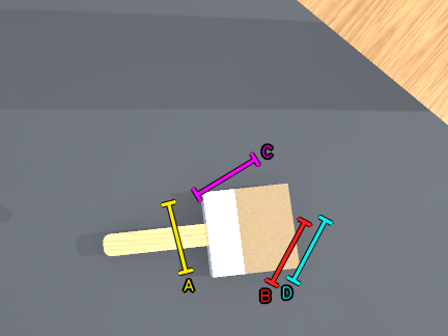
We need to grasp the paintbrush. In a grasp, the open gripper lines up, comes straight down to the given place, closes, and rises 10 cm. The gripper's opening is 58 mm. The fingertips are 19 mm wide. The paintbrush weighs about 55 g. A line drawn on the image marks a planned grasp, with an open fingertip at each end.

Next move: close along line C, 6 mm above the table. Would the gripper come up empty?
Yes.
